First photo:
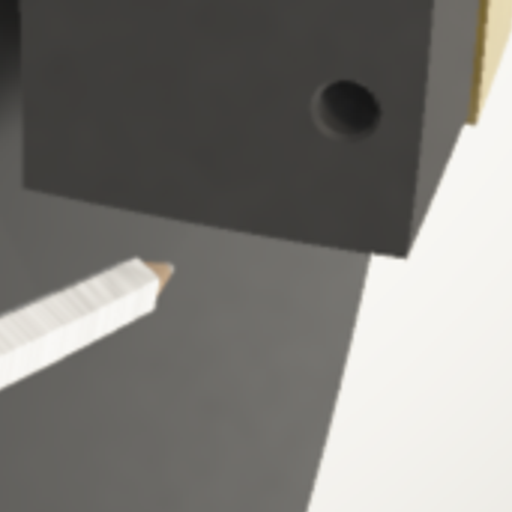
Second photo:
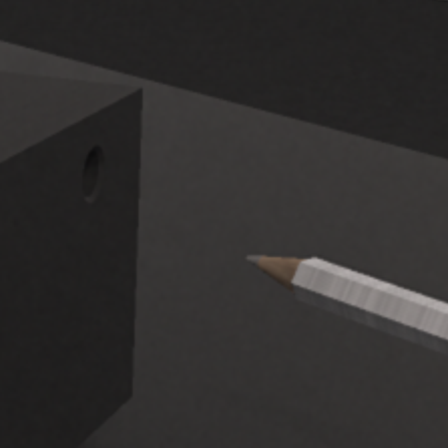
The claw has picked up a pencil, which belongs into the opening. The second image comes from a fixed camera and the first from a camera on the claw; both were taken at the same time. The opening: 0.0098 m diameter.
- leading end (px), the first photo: (171, 267)
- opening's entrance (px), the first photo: (345, 110)
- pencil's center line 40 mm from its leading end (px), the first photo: (52, 325)
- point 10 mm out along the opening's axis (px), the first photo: (327, 142)
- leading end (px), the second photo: (247, 257)
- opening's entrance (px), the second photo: (93, 173)
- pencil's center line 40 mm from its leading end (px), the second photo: (407, 314)
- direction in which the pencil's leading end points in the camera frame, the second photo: [-0.72, -0.20, 0.66]
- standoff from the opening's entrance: 29 mm
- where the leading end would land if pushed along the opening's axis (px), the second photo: (117, 238)
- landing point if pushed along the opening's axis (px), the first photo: (236, 171)
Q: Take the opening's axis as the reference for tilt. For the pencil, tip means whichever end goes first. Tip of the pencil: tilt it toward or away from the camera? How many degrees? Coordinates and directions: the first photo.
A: Toward, 19°
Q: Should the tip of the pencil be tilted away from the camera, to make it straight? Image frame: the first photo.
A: No
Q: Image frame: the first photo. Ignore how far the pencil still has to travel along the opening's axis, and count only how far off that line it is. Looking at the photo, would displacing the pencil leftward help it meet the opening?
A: No
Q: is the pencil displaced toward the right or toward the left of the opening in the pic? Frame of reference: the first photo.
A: toward the left
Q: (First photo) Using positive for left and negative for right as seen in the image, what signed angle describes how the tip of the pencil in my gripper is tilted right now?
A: -11°
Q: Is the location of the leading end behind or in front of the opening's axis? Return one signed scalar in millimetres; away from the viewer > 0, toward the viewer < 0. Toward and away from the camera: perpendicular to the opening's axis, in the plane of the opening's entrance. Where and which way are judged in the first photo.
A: 20
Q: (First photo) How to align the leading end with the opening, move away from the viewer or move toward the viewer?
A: toward
